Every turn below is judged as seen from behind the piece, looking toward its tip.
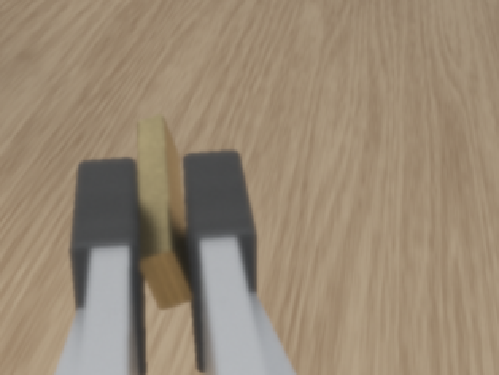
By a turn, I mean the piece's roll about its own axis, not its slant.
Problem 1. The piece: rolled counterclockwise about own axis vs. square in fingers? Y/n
Yes
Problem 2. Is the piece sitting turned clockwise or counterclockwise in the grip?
Counterclockwise
